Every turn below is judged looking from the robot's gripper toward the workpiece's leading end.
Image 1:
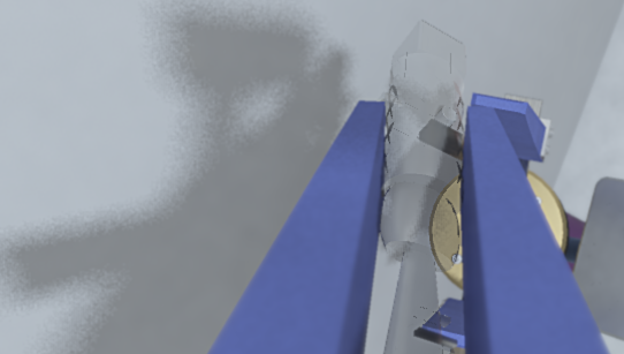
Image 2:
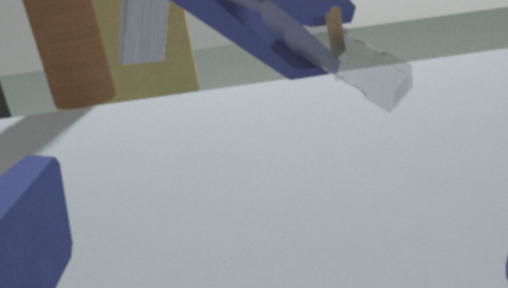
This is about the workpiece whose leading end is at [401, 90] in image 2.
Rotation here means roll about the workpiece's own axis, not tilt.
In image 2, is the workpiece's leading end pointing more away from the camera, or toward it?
Toward
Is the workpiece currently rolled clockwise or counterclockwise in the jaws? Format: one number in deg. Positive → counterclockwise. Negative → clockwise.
-31
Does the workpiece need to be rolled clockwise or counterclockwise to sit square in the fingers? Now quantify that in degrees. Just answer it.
31 deg counterclockwise
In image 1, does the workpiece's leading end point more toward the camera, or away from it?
Away
